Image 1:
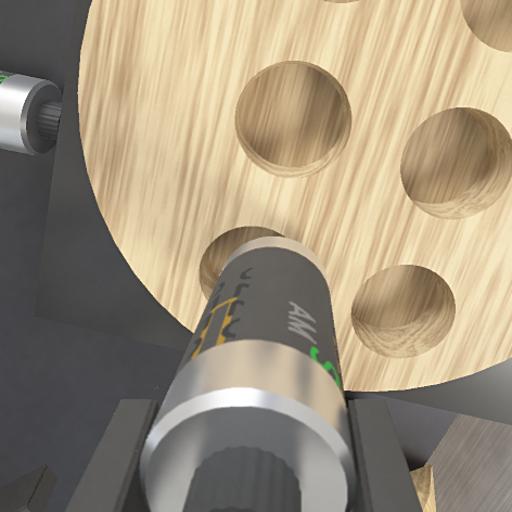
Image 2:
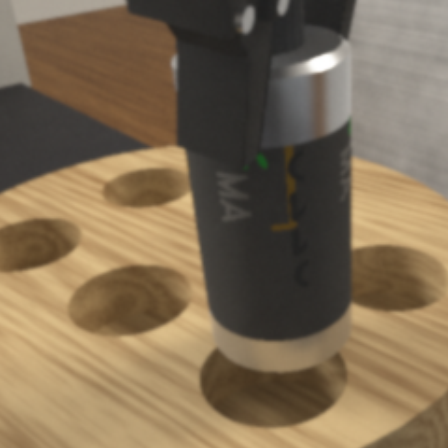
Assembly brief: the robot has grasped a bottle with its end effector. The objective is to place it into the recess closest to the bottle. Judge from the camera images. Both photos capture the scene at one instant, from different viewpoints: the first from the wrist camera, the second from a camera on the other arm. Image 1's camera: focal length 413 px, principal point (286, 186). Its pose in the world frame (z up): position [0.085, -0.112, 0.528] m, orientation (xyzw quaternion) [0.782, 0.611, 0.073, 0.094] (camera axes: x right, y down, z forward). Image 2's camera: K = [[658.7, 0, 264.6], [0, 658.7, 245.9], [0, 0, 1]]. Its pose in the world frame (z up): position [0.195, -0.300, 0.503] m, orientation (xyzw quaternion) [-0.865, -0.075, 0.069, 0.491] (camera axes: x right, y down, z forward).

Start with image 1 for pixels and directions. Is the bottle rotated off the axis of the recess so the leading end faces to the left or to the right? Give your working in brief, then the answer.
Leading end at (274, 285)
50 mm back along its center line: (263, 363)
If it were straight, that would be at (269, 365)
The difference has a component of 6.2 px to the left
At about 3.41 px/mm, that's 6.2 / 3.41 = 1.8 mm
Its back end leans asin(1.8 / 50) = 2° that way, so its leading end points to the right
So: right
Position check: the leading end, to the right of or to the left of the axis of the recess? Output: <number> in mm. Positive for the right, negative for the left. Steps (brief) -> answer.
Leading end at (274, 285), recess at (252, 276)
Gap along the axis ≈ 10.3 mm
Pushed straight in, it lands at (274, 274)
Its miss has a component of 22.2 px to the right
Scale that way ≈ 2.3 px/mm
Offset = 22.2 / 2.3 = 9.7 mm
So: 9.7
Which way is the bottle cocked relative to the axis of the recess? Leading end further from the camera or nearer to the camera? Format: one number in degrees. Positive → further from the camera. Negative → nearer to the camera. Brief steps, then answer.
If it were straight, the bottle would be seen about 27° from end-on
It's seen about 27° from end-on
Its back end leans 27 - 27 = 0°
So: 0
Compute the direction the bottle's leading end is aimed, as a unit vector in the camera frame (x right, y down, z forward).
[0.03, -0.22, 0.97]
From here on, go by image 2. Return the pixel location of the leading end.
(282, 328)
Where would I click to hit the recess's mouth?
(273, 372)
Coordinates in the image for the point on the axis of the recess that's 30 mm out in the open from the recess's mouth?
(269, 294)
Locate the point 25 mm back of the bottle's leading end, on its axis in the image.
(277, 263)
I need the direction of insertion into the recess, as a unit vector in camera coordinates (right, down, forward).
[0.05, 0.86, 0.51]
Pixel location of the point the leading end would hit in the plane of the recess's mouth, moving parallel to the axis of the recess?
(283, 353)
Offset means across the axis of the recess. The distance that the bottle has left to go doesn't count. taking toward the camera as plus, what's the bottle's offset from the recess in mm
-9.2 mm
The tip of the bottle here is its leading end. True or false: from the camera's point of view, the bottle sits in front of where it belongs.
False
